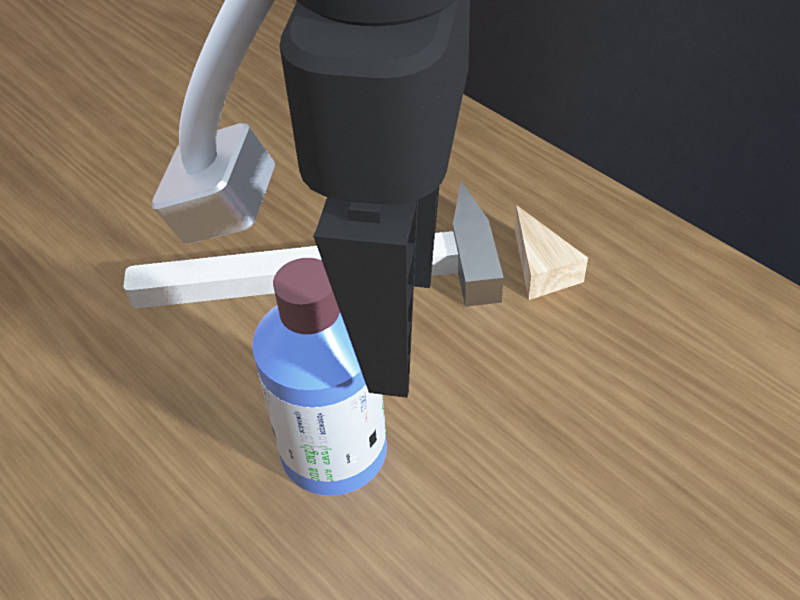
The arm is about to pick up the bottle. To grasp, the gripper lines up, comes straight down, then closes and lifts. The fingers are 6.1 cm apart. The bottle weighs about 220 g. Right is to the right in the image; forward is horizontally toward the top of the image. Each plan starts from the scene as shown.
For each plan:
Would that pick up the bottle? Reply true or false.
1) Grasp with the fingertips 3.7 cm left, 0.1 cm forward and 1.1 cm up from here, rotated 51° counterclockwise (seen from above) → true
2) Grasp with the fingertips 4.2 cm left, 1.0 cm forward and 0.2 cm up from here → true
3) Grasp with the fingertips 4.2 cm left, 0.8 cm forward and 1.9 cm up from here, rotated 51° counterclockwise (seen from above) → true
